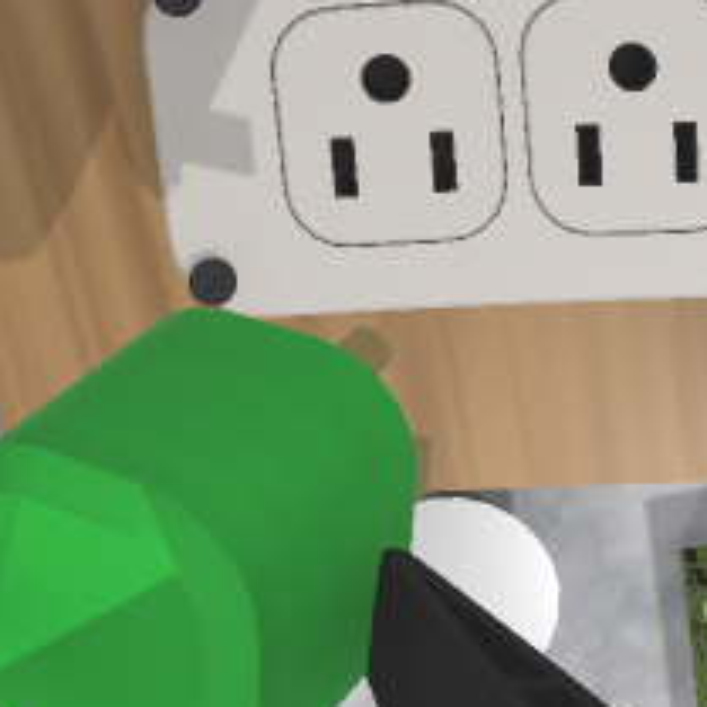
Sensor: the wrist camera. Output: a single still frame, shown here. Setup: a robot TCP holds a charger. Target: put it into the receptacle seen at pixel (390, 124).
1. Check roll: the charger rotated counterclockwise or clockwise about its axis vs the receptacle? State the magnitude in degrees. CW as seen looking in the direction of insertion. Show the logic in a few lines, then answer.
Across its leading end, its midline runs from (306, 379) to (434, 420)
Matched to the receptacle, that would run from (307, 390) to (434, 409)
So it's rolled about 10° clockwise
Final answer: Clockwise, 10°
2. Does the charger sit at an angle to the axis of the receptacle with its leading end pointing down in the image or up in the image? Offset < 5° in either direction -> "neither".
Up
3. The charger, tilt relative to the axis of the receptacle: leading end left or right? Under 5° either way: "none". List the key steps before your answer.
Leading end at (369, 399)
30 mm back along its center line: (200, 557)
If it were straight, that would be at (364, 506)
The difference has a component of 161.4 px left
At about 12.24 px/mm, that's 161.4 / 12.24 = 13.2 mm
Its tail end leans asin(13.2 / 30) = 26° that way, so its leading end points right
Final answer: Right
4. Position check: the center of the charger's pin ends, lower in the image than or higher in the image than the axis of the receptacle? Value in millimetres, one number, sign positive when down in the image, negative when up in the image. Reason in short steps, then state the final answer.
Leading end at (369, 399), receptacle at (390, 124)
Gap along the axis ≈ 49.0 mm
Pushed straight in, it lands at (373, 293)
Its miss has a component of 169.9 px down in the image
Scale that way ≈ 7.68 px/mm
Offset = 169.9 / 7.68 = 22.1 mm
Final answer: 22.1
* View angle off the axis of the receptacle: 6°
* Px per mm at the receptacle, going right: 7.9
